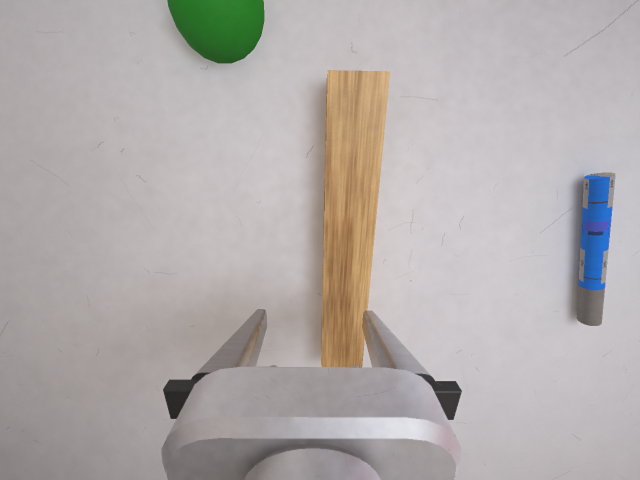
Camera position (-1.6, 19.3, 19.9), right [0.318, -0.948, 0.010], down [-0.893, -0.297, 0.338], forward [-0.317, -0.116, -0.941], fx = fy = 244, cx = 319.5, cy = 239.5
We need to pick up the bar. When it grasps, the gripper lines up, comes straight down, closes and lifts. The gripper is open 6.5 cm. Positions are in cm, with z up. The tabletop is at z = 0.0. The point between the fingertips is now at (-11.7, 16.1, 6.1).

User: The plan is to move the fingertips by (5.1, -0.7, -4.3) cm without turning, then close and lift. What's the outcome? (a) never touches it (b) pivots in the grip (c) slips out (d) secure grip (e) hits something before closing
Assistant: d

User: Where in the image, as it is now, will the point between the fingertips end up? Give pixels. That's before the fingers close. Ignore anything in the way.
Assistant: (344, 234)

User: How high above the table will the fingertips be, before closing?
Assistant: 1.7 cm

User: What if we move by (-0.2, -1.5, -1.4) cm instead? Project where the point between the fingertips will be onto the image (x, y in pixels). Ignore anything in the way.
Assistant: (333, 314)

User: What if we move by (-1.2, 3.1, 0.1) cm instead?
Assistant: (266, 321)
